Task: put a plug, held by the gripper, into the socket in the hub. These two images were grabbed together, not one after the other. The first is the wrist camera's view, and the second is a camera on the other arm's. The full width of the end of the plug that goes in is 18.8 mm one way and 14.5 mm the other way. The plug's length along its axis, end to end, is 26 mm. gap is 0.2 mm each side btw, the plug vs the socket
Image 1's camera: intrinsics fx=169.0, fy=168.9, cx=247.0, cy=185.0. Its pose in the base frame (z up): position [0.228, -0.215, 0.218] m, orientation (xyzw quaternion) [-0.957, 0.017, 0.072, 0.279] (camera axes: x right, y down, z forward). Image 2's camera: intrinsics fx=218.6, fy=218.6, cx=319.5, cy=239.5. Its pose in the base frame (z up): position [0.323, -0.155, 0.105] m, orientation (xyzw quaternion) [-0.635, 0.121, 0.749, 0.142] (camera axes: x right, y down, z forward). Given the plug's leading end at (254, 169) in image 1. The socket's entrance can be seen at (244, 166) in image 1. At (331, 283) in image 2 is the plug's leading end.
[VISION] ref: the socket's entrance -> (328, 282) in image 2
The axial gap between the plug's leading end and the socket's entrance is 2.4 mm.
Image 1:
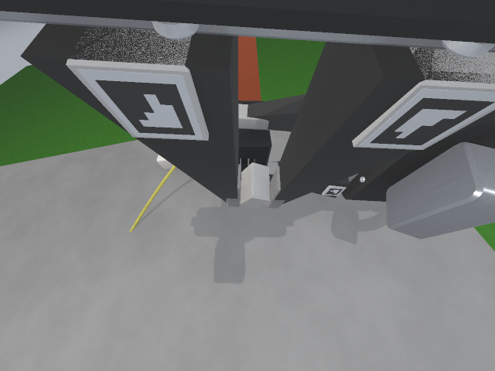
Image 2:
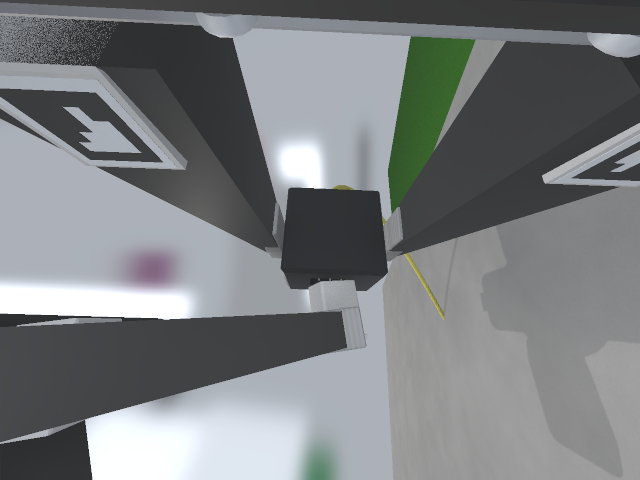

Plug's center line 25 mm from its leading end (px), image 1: (254, 201)
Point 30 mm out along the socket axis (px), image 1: (246, 202)
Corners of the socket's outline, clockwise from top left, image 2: (309, 278), (349, 279), (345, 285), (310, 284)
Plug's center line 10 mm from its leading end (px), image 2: (334, 304)
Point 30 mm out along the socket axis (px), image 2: (328, 346)
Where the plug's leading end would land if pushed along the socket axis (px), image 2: (331, 278)
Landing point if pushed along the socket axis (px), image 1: (254, 167)
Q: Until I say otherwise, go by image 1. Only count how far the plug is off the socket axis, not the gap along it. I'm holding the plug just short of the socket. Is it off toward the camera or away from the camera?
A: It's off away from the camera.
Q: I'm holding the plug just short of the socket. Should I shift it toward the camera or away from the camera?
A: I should shift it toward the camera.
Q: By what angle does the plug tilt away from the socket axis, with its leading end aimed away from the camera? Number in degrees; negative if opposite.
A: -9
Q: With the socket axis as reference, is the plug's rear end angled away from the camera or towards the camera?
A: Away
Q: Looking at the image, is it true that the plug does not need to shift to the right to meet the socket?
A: Yes
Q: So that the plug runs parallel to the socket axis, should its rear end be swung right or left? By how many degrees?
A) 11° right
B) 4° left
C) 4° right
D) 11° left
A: C
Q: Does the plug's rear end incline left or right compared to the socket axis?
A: Left
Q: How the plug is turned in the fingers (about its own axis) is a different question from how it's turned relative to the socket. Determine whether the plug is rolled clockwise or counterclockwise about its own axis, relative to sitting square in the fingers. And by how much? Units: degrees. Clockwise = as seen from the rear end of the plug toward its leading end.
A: Clockwise, 24°
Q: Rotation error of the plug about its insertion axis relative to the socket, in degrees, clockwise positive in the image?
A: +24
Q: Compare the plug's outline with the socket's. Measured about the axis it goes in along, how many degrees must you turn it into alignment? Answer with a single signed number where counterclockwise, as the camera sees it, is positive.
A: +24 degrees
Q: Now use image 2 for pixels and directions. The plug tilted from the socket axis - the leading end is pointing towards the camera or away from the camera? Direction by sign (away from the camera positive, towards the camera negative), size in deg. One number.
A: -4
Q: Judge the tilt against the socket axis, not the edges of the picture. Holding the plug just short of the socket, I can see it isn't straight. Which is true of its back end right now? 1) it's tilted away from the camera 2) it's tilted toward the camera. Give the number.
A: 1
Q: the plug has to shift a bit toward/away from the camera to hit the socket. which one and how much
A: away, 7.4 mm
